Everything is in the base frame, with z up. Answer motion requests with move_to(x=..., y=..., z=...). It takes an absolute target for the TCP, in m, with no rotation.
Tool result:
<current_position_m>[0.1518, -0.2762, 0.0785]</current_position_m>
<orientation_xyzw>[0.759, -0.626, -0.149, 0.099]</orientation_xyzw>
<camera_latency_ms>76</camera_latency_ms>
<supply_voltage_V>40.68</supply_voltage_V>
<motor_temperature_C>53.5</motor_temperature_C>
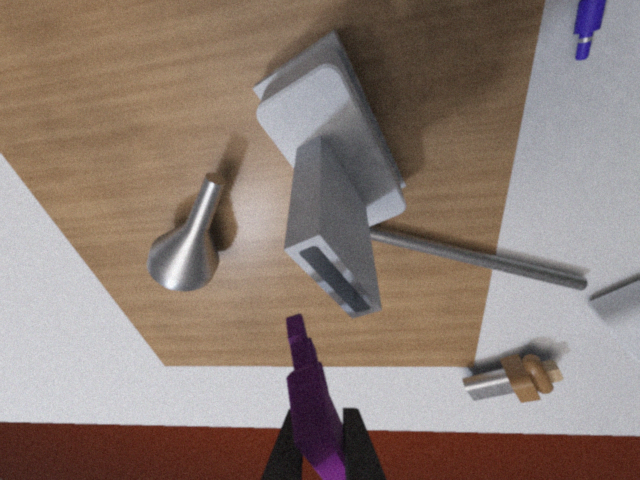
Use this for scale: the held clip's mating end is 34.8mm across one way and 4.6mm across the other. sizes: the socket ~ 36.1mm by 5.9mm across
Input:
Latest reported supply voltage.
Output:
40.68 V
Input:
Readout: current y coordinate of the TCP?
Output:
-0.2762
